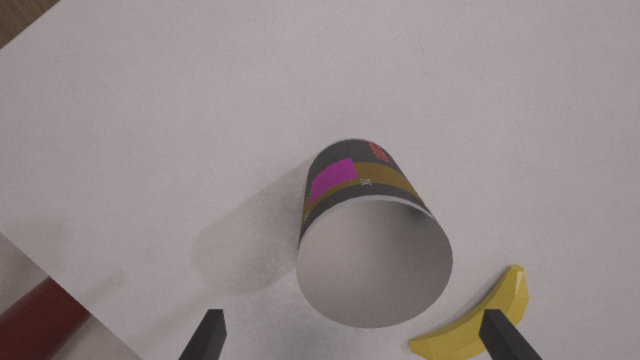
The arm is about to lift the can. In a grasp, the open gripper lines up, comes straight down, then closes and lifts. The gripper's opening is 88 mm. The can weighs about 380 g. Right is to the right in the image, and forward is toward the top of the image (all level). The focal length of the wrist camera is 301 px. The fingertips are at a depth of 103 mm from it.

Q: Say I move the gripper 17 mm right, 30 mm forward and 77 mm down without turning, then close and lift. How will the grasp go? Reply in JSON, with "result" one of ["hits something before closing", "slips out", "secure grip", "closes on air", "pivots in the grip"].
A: {"result": "slips out"}
